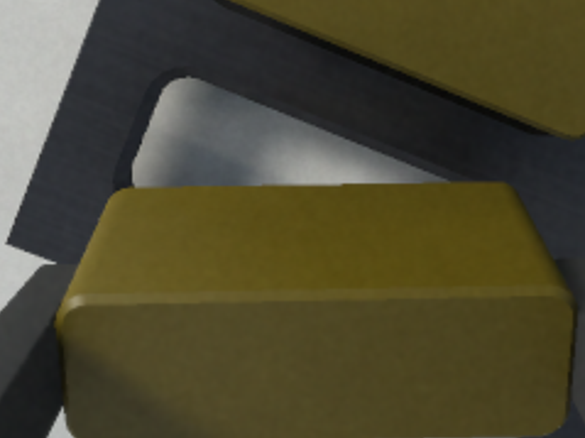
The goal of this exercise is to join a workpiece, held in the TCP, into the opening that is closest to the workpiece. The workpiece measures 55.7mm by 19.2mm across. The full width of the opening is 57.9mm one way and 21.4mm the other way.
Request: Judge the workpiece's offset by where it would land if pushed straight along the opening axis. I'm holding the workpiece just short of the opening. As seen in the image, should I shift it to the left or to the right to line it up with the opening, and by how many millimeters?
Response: To the right, 1.0 mm
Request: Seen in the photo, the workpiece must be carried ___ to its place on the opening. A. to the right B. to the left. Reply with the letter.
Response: A
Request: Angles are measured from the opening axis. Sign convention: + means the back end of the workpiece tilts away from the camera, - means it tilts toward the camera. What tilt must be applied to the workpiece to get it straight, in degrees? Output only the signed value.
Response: -8
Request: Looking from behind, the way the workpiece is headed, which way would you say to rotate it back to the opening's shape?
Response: Clockwise.
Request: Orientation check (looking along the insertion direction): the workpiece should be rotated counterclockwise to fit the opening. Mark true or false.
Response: False
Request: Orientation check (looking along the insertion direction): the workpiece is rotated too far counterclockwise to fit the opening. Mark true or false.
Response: True
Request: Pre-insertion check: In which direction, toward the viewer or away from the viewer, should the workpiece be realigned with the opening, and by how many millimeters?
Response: Toward the viewer, 0.9 mm
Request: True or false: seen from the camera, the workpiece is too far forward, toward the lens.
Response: False
